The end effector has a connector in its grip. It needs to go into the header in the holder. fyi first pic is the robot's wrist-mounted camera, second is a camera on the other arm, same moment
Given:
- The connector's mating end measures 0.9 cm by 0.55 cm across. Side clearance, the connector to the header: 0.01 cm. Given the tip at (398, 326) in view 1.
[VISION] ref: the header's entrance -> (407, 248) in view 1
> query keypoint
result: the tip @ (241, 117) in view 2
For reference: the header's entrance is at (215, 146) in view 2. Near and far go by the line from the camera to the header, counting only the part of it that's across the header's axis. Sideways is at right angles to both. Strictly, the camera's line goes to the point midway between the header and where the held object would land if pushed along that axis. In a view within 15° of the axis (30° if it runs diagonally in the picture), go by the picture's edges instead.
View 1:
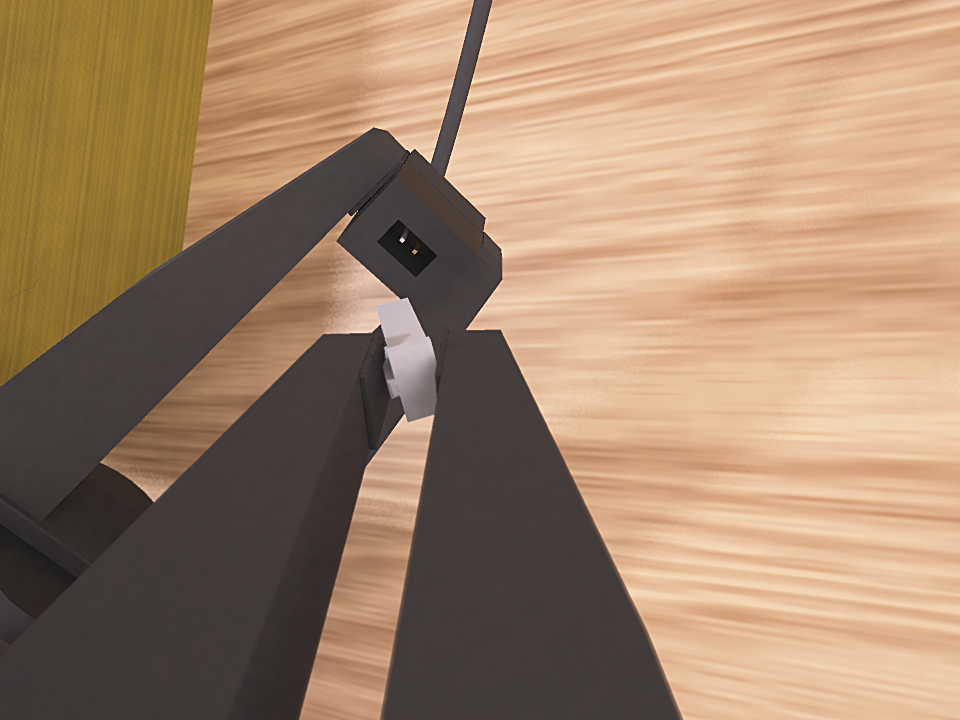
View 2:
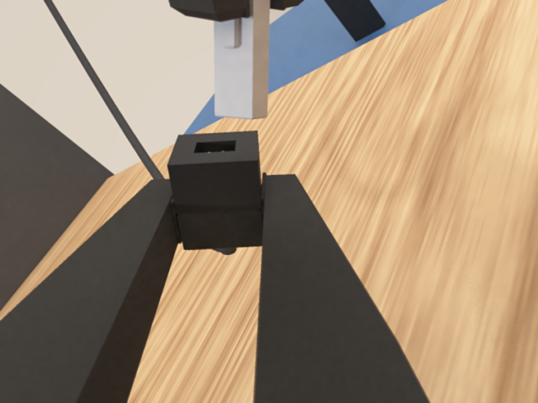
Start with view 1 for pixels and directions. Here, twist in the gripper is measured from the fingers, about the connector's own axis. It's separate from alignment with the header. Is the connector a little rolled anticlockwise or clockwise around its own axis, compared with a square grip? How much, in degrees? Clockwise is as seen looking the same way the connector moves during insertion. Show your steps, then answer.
Across its tip, its midline runs from (382, 330) to (414, 322)
Square in the fingers, that would run from (382, 328) to (414, 325)
So it's rolled about 11° anticlockwise
Final answer: 11° anticlockwise
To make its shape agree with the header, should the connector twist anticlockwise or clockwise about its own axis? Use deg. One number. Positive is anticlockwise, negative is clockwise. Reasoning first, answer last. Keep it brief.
Across its tip, its midline runs from (382, 330) to (414, 322)
Matched to the header, that would run from (387, 338) to (409, 314)
So it's rolled about 33° clockwise
Final answer: 33
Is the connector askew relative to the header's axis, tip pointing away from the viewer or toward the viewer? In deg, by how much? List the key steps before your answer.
Tip at (398, 326)
20 mm back along its center line: (411, 362)
If it were straight, that would be at (377, 382)
The difference has a component of 28.2 px toward the viewer
At about 5.96 px/mm, that's 28.2 / 5.96 = 4.7 mm
Its back end leans asin(4.7 / 20) = 14° that way, so its tip points away from the viewer
Final answer: 14° away
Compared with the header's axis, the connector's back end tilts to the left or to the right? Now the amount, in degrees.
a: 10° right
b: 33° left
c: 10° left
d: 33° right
a
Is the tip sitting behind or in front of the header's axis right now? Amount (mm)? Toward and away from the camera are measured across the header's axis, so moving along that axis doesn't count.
9.9 mm behind
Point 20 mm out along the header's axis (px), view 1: (388, 291)
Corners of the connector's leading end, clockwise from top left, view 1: (375, 306), (407, 297), (420, 346), (389, 355)
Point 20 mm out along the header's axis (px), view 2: (203, 56)
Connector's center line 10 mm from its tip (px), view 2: (241, 65)
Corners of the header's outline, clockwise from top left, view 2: (196, 142), (236, 140), (235, 151), (193, 153)
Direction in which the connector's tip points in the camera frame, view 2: [-0.02, 0.96, 0.28]
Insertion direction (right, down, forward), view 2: [0.05, 0.84, 0.54]
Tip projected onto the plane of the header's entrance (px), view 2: (245, 160)
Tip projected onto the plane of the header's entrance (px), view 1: (406, 304)
